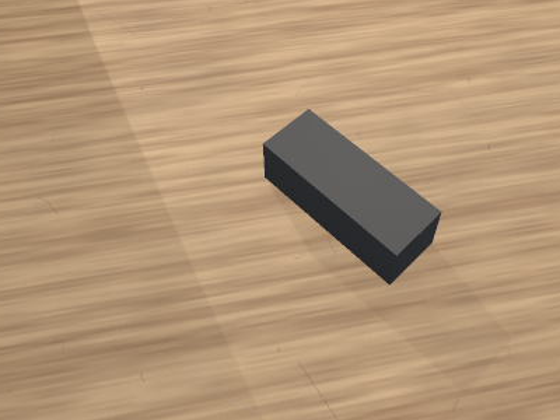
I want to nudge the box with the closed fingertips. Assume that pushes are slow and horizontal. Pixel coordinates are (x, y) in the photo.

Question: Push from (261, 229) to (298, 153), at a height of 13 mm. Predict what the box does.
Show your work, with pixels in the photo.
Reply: In the photo, it goes mostly up.
The center of mass is at (347, 193).
The push's line passes left of the center of mass.
Pushing up, left of the center of mass, turns it clockwise.
Answer: It slides, and turns clockwise by about 30° (seen from above).
